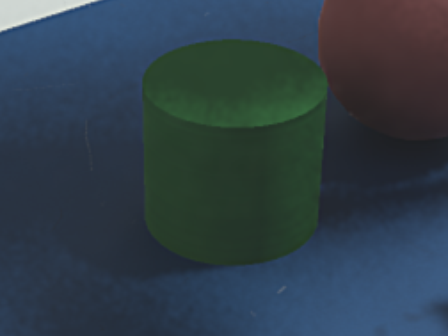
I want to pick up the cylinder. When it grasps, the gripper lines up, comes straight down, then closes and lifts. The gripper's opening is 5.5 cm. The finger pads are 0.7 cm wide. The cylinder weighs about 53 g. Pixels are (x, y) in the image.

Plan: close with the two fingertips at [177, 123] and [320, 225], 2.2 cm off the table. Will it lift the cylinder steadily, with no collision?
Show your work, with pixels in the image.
Way in: a finger hits the cylinder at [189, 61].
Answer: No.
